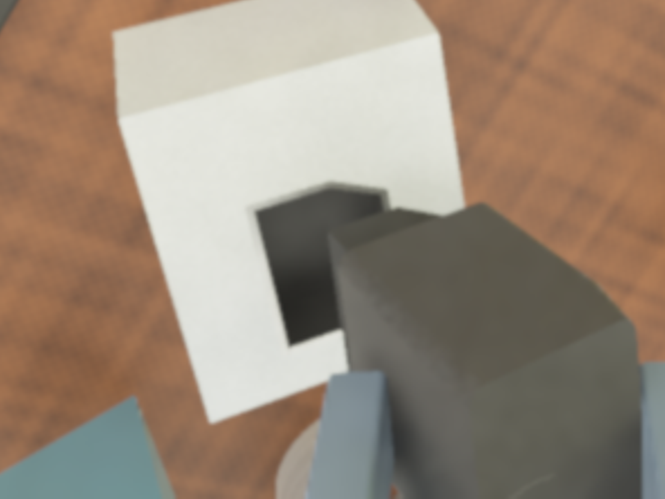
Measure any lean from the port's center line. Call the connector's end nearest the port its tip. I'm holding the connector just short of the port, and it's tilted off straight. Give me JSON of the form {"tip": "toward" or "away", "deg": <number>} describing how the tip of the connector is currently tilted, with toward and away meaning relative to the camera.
{"tip": "away", "deg": 6}
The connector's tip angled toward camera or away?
away
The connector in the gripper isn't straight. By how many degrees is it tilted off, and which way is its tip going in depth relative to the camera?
6°, tip away from the camera
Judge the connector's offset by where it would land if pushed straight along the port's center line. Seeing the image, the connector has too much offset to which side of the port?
The right
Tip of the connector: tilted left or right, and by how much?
Left by 12°
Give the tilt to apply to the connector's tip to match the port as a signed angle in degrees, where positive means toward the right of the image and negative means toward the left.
+12°
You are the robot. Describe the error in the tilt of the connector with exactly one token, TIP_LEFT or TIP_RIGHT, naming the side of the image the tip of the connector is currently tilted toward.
TIP_LEFT
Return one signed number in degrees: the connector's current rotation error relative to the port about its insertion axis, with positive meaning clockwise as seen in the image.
5
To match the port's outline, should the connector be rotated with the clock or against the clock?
against
